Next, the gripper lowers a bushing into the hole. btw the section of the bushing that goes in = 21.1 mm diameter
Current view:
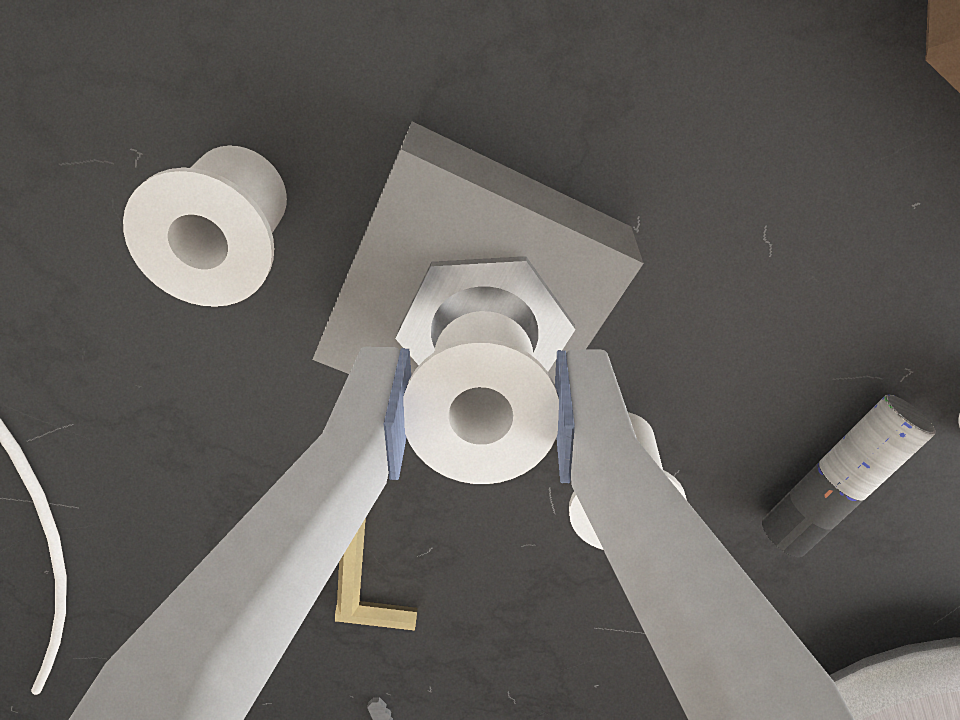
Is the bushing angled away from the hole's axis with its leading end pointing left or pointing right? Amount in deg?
0°
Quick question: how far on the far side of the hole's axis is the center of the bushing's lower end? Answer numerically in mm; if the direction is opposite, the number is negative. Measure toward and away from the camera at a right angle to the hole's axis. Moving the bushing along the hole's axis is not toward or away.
2
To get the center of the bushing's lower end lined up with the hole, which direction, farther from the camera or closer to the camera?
Closer
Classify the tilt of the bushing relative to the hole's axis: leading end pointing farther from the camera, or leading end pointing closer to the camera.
Farther
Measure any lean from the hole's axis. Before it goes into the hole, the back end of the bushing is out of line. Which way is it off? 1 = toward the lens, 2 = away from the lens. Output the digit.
1
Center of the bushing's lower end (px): (483,358)
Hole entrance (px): (484,334)
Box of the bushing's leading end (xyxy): [434, 311, 533, 402]
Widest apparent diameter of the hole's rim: 108 px
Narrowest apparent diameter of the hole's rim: 91 px
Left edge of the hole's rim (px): (430,331)
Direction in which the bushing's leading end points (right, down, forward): [0.02, -0.40, 0.92]
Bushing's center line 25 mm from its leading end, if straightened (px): (479,433)
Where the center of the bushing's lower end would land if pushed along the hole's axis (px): (484,343)
